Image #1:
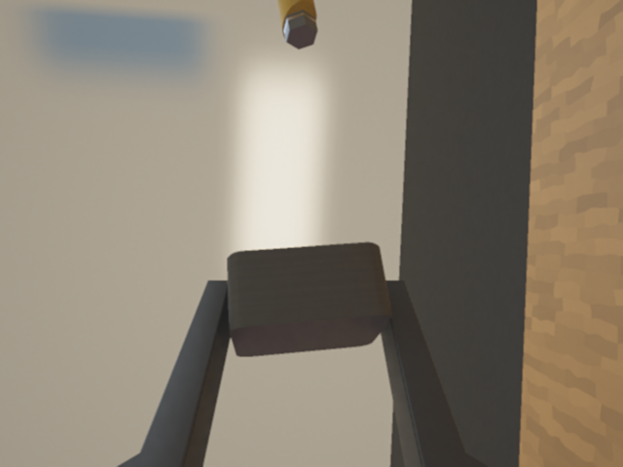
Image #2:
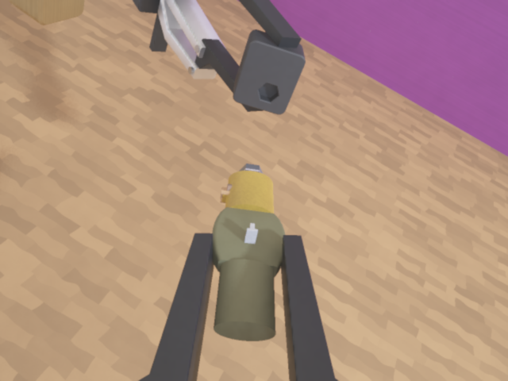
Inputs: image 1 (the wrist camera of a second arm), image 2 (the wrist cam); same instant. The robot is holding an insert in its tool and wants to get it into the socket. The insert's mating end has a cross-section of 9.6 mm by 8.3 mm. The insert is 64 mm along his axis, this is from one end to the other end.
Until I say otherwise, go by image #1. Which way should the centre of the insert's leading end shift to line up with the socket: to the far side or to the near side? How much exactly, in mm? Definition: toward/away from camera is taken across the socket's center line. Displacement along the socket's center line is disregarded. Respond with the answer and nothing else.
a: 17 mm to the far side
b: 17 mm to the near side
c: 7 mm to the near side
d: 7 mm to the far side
d
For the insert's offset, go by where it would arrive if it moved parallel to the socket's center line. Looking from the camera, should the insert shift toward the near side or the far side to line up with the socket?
Far side
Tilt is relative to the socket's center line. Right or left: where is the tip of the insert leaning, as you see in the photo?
right
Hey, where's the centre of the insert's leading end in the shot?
(302, 37)
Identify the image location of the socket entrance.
(326, 271)
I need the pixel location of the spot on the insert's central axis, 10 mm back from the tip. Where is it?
(297, 11)
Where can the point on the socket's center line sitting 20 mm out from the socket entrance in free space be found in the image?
(317, 197)
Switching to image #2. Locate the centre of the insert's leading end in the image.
(251, 173)
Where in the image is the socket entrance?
(268, 93)
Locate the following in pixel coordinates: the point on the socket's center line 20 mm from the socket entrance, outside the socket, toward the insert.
(269, 113)
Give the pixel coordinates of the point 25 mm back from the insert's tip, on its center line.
(249, 219)
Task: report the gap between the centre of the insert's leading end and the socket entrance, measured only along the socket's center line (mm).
68 mm
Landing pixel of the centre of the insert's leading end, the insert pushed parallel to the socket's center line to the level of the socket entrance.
(253, 89)
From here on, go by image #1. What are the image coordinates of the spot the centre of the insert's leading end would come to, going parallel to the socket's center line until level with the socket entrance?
(332, 259)
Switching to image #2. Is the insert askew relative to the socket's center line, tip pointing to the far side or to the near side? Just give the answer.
far side
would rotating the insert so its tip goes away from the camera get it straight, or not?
no
